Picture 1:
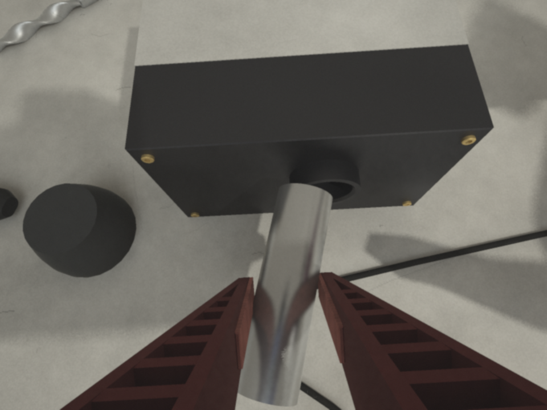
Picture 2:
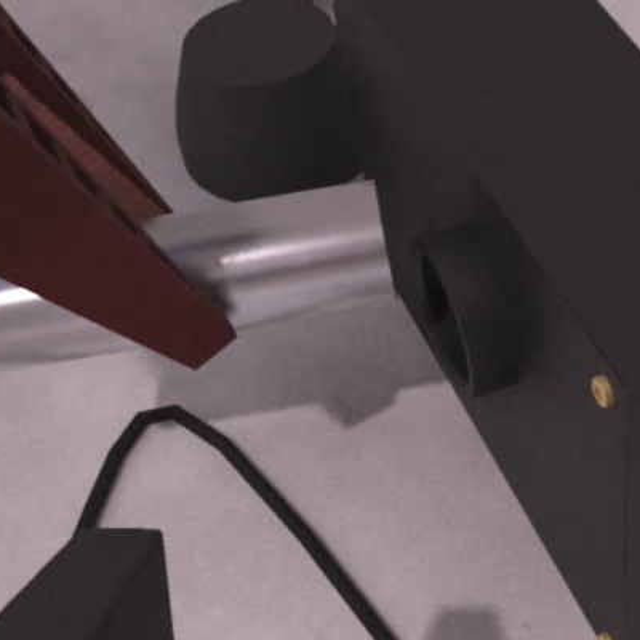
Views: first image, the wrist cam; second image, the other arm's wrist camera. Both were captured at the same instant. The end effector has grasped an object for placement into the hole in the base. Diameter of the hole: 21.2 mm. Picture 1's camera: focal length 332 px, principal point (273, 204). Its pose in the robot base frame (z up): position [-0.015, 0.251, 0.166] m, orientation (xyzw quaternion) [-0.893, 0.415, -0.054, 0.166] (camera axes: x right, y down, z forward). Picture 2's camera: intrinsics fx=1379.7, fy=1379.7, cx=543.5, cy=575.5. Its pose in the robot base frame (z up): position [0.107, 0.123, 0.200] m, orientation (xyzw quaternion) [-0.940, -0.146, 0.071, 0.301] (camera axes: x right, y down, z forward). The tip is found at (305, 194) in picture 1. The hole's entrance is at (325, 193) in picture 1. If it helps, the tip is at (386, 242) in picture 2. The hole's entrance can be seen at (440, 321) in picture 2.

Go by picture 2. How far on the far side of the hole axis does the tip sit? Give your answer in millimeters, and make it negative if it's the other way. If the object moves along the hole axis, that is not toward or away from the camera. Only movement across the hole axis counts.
-1.3
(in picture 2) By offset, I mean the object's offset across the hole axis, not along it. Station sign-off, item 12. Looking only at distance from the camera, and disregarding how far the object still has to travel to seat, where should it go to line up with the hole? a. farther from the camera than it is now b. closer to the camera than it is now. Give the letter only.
a
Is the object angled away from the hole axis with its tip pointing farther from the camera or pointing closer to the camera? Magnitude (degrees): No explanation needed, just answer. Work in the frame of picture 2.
12.0 degrees closer
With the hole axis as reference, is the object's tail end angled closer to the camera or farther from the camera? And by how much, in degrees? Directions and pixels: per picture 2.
12.0 degrees farther
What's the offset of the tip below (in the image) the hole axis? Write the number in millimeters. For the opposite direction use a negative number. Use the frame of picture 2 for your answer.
-14.4
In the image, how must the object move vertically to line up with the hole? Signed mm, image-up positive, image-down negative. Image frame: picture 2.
-14.4 mm
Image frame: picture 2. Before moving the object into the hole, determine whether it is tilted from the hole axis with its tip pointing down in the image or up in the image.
down
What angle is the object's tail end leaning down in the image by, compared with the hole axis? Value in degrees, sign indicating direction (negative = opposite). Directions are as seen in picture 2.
-8.7
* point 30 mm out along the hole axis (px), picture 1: (333, 270)
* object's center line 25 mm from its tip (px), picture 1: (291, 263)
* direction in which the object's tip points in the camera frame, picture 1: [0.21, -0.93, 0.30]
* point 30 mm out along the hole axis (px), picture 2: (264, 382)
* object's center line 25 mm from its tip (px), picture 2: (229, 269)
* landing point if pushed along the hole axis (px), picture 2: (412, 233)
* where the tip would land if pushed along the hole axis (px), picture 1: (304, 183)
